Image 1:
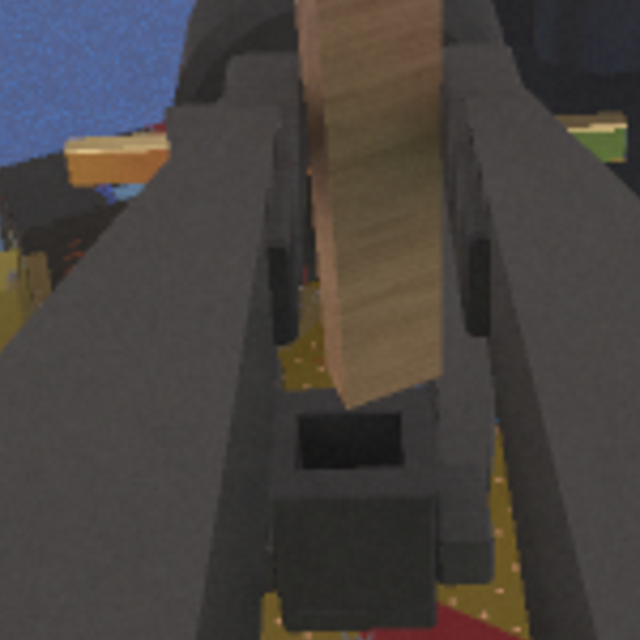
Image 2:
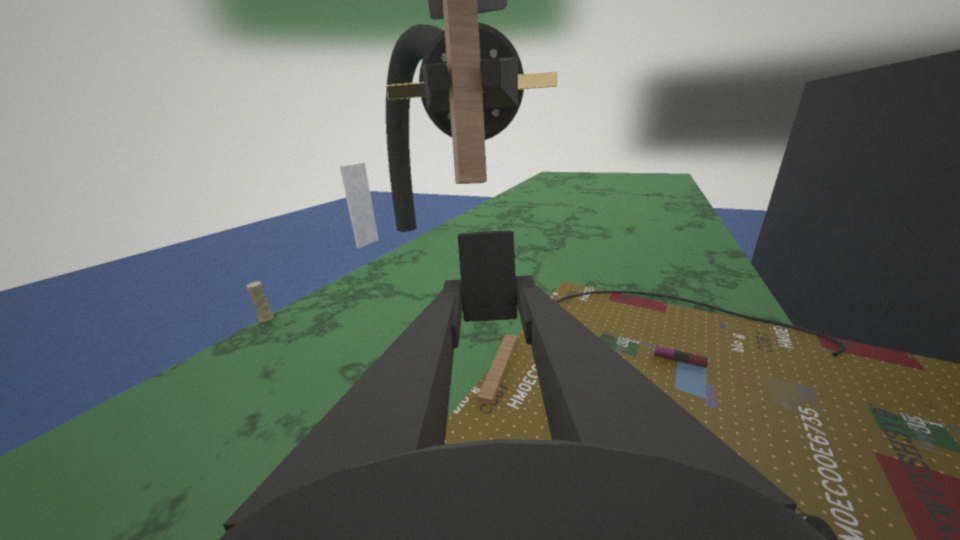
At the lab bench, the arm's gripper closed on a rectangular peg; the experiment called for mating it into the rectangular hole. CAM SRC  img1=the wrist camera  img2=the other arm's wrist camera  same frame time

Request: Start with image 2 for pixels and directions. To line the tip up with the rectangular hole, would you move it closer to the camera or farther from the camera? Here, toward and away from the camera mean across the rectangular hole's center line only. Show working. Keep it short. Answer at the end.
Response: Image 2: tip at [471, 182], rectangular hole at [485, 232]
Image 1: tip at [383, 371], rectangular hole at [348, 439]
Let g be the gap along the axis, d the offset away from image 2's camera, and s the offset to the right in image 2
s ≈ -5.1 mm
In image 2 it looks 22.4 mm out along the axis: 1.0 g + 0.04 d = 22.4
In image 1 it looks 7.9 mm out along the axis: 0.55 g - 0.84 d + 0.02 s = 7.9
Solving: g = 22.2 mm, d = 5.0 mm
Answer: closer
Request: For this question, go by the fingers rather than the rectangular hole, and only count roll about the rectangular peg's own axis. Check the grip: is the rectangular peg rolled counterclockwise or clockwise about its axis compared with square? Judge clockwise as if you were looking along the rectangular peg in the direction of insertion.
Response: counterclockwise
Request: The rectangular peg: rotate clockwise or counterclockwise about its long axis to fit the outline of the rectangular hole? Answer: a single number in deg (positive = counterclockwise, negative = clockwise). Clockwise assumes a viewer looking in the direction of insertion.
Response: -21
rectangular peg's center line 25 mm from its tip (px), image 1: [378, 239]
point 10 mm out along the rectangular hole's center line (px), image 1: [345, 397]
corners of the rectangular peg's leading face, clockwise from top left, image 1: [326, 367], [419, 334], [441, 375], [346, 409]
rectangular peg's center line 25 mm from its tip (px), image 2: [467, 124]
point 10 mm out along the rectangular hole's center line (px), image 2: [484, 209]
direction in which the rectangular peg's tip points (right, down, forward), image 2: [0.06, 0.99, 0.13]
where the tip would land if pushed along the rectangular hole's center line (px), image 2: [474, 232]
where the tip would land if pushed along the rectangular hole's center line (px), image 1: [387, 469]
